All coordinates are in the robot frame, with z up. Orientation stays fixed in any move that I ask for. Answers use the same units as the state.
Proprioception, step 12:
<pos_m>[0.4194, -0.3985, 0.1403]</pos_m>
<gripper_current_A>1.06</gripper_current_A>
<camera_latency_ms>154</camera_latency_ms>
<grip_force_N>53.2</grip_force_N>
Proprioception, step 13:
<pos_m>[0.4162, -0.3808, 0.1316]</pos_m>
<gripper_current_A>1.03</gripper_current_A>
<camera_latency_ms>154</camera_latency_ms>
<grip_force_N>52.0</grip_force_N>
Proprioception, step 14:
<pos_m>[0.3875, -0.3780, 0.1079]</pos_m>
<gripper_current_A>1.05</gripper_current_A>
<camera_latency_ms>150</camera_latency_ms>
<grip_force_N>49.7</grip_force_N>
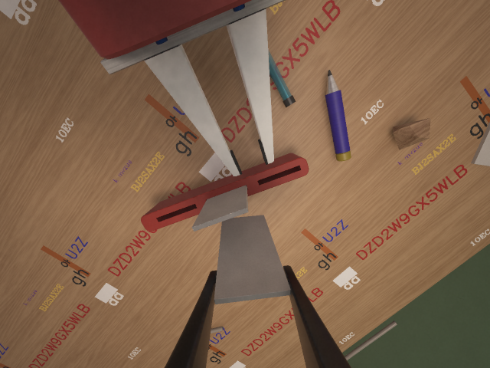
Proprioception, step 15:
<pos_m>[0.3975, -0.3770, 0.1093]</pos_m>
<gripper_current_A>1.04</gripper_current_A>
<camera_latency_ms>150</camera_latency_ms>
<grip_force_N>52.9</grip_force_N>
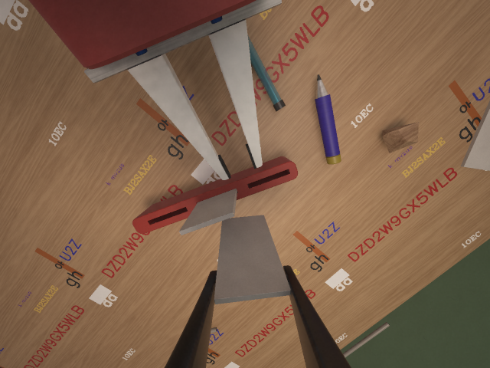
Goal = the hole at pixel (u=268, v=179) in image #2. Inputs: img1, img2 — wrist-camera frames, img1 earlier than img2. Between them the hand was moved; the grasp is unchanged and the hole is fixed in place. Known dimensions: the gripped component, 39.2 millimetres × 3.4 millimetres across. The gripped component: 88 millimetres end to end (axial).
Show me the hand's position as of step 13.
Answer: [0.4162, -0.3808, 0.1316]
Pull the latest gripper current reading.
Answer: 1.04 A
